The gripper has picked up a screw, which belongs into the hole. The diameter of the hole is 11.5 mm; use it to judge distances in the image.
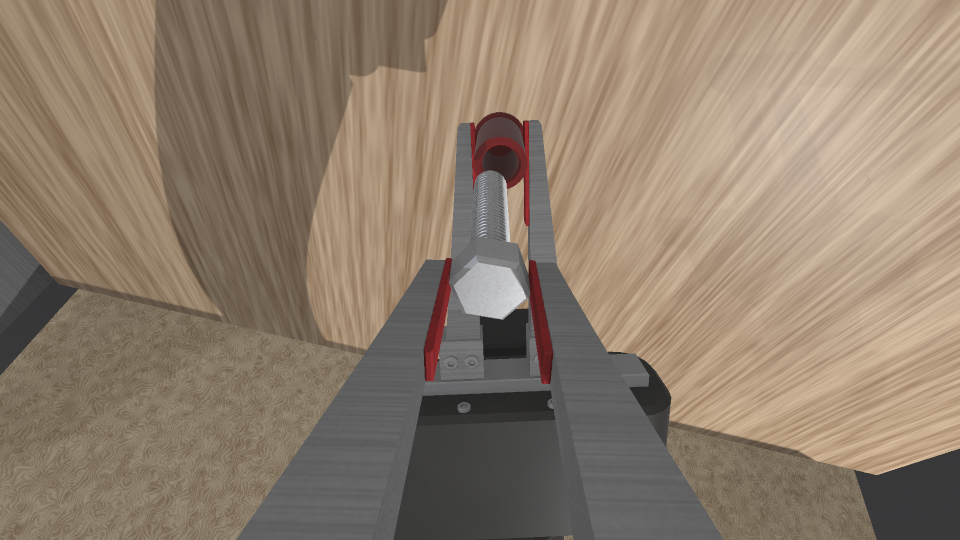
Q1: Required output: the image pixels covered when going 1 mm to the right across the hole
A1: 3.2
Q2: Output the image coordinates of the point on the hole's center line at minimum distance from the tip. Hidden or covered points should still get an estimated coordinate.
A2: [500, 170]
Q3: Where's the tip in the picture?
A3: [490, 185]
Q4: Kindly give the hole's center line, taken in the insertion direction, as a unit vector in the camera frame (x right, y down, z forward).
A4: [0.02, -0.47, 0.88]
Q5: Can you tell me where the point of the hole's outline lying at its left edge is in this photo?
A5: [482, 164]
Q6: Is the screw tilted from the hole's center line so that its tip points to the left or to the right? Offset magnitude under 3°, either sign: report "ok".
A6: ok
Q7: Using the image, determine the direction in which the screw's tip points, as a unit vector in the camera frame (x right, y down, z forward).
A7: [0.01, -0.57, 0.82]
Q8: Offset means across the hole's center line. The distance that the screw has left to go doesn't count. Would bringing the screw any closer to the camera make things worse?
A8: No
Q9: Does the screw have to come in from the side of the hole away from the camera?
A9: Yes
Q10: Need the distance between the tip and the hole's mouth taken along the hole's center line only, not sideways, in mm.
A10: 7.2
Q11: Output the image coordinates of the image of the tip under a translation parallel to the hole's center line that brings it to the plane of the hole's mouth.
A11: [490, 177]
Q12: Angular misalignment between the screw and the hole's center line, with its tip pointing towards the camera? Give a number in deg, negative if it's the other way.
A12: 7
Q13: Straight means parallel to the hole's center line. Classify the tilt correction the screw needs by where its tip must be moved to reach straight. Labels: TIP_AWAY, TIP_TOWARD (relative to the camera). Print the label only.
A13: TIP_AWAY
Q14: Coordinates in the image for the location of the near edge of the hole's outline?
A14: [500, 145]
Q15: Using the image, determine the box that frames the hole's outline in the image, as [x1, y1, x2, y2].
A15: [482, 145, 518, 181]
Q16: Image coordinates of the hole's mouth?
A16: [500, 164]
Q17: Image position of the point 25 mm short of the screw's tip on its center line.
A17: [490, 225]
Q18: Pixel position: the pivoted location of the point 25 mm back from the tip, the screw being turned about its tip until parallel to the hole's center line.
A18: [489, 215]
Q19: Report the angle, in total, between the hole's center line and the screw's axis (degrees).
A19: 7
